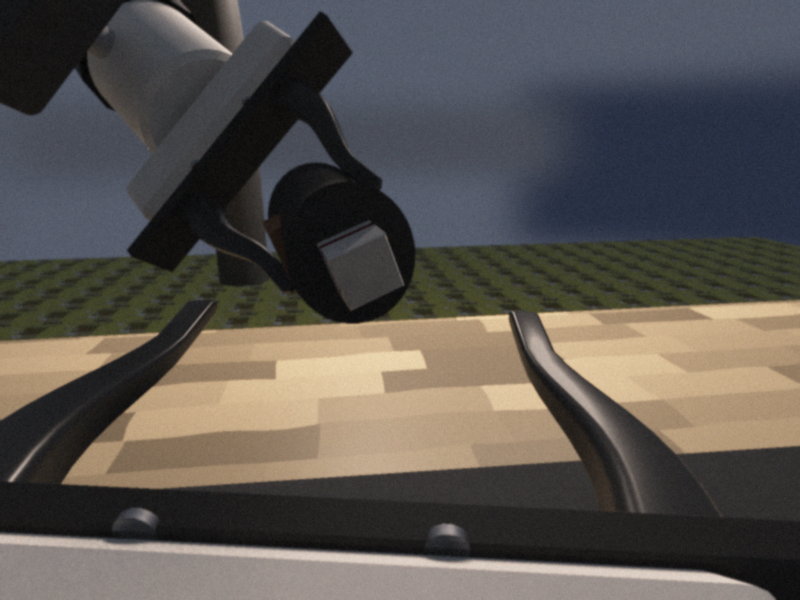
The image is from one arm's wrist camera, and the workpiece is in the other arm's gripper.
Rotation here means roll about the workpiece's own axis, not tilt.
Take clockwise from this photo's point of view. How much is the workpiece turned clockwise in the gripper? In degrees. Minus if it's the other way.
27

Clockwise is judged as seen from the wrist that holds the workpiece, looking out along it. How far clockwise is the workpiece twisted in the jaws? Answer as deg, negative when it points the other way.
-27

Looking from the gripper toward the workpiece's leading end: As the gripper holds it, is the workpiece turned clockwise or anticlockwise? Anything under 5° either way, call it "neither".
Anticlockwise

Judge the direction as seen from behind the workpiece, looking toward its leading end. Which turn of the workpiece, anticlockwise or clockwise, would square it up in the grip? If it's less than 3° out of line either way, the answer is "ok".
Clockwise
